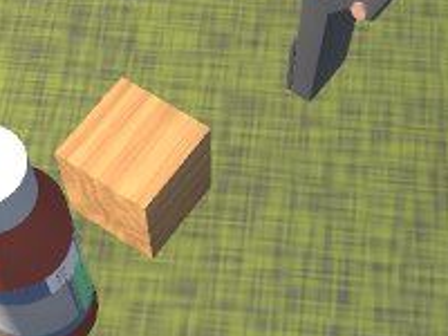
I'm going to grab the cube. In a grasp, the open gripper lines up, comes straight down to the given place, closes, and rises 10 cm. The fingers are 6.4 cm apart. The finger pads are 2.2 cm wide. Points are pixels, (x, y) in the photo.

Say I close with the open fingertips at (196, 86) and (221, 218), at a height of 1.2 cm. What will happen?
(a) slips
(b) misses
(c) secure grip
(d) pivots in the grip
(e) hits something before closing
a
